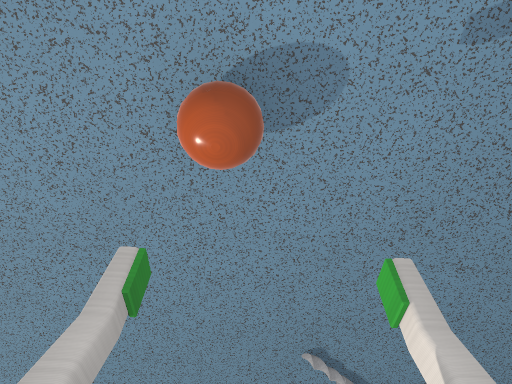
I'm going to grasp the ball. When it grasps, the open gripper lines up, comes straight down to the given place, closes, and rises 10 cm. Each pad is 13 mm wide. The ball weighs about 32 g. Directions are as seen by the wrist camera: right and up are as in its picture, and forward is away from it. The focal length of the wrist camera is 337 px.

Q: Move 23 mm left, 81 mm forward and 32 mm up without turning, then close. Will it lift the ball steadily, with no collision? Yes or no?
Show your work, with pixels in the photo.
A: Open fingertips: (153, 179) and (292, 185)
Their height above the table: 26 mm
Way in: clear.
Between the pads: nothing. They close 5 mm to the side of it.
Answer: No
